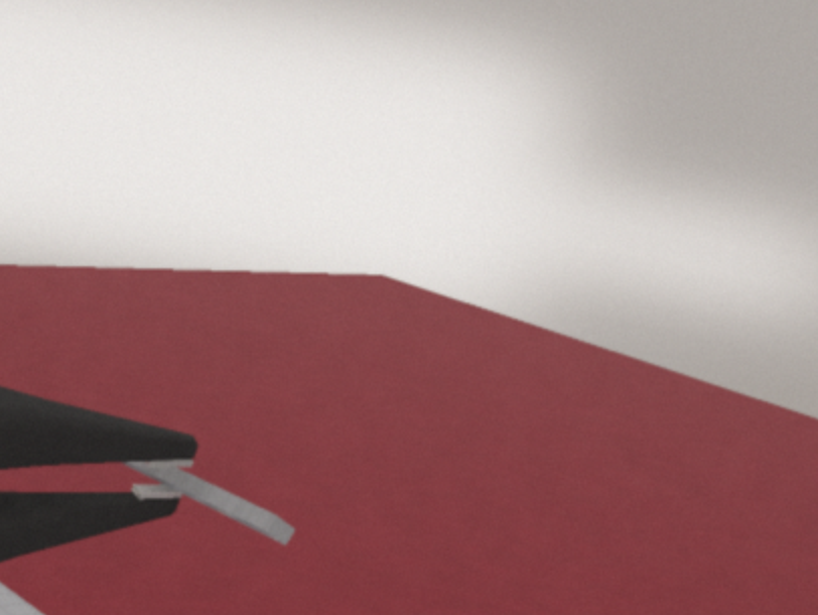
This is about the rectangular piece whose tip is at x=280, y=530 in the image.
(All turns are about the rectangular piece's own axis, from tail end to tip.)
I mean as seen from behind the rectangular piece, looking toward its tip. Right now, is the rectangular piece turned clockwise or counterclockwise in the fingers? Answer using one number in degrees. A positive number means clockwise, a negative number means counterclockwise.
-30
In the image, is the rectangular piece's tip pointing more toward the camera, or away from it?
toward
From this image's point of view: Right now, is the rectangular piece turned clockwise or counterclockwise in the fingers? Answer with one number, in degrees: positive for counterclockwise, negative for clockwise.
-30
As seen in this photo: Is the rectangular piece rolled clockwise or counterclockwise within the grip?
clockwise
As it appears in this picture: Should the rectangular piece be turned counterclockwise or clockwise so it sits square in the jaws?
counterclockwise
